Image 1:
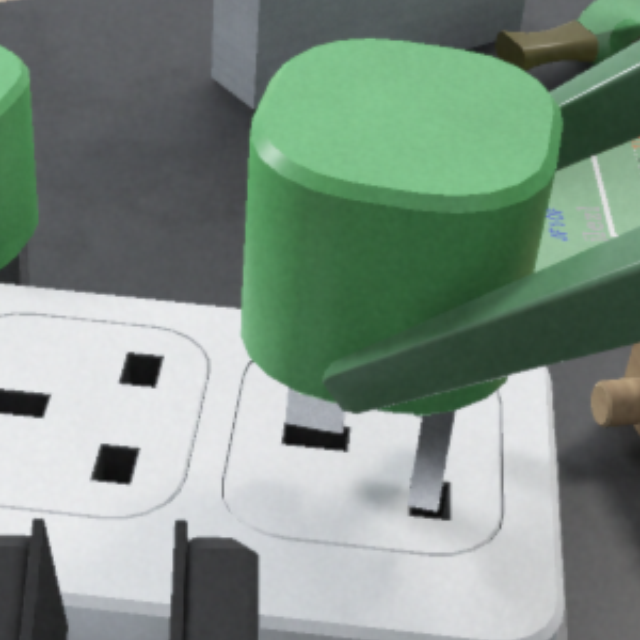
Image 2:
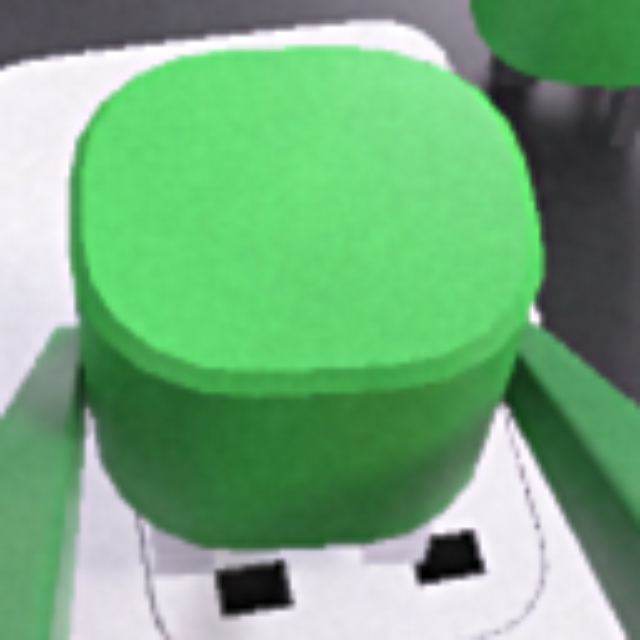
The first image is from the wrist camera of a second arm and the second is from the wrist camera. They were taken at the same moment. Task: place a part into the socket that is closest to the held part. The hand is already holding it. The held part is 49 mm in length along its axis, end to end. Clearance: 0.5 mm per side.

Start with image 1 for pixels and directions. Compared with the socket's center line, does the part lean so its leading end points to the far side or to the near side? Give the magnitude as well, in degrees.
0.0°

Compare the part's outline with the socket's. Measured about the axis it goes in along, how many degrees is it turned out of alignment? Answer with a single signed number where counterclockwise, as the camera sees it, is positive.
-6.2 degrees

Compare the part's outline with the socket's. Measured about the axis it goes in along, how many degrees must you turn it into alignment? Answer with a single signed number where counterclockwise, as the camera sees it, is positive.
+6.2 degrees

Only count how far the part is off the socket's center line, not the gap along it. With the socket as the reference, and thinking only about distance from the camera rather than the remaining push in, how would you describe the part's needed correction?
Further from the camera

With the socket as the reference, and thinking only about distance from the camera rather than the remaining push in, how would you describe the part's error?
Closer to the camera than the target
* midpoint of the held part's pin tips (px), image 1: (368, 431)
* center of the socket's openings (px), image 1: (367, 441)
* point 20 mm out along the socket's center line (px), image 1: (381, 329)
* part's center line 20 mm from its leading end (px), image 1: (383, 313)
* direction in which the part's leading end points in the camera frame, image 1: [-0.05, 0.72, 0.69]
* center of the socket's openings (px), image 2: (334, 497)
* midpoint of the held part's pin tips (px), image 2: (280, 474)
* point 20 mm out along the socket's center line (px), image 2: (348, 409)
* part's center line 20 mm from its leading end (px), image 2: (288, 379)
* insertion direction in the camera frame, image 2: [-0.01, 0.53, 0.85]
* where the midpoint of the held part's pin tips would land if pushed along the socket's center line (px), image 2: (277, 504)
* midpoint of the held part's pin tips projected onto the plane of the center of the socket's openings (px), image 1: (363, 470)
